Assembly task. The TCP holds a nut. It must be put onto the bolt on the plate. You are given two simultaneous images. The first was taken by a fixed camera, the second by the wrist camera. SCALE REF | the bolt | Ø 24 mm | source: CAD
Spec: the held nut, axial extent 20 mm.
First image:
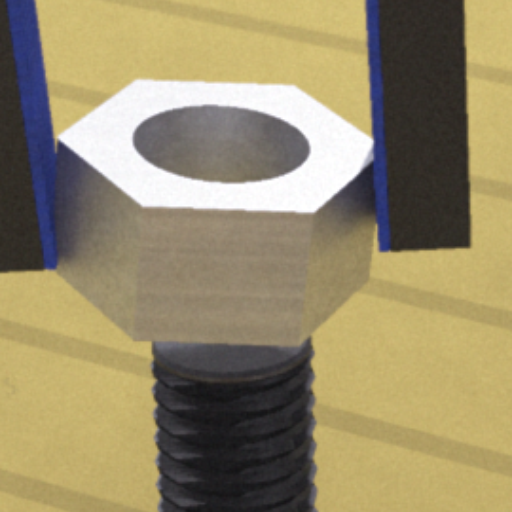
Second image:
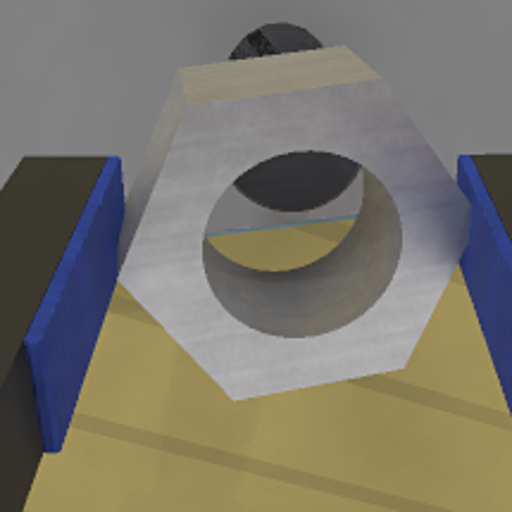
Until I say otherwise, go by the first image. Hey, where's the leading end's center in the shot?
[209, 276]
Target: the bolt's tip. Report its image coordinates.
[231, 338]
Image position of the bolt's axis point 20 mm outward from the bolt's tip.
[226, 208]
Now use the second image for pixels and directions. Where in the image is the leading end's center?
[279, 191]
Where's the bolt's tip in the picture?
[292, 140]
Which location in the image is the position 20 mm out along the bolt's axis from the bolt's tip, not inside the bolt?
[298, 173]
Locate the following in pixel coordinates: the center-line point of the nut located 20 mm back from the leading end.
[303, 246]
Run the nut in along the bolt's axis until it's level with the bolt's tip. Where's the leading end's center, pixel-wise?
[277, 170]
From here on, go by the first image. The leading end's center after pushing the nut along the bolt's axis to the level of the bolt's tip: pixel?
[212, 353]
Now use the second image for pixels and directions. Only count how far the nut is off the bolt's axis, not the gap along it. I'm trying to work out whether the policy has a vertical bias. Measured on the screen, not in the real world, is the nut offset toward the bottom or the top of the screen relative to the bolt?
Bottom
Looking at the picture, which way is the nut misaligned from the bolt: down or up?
Down
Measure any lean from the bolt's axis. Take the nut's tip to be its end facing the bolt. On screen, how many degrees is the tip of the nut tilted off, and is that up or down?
3.9°, up
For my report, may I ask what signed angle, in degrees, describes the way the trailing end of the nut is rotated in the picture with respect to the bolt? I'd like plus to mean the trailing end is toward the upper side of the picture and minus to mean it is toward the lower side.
-3.9°
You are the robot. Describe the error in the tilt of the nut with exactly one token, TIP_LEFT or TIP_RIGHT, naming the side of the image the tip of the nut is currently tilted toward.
TIP_LEFT
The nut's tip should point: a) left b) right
b
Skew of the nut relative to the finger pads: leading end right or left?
Left
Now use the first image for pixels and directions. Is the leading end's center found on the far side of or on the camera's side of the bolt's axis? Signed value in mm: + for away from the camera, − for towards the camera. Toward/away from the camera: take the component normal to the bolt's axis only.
-4.5
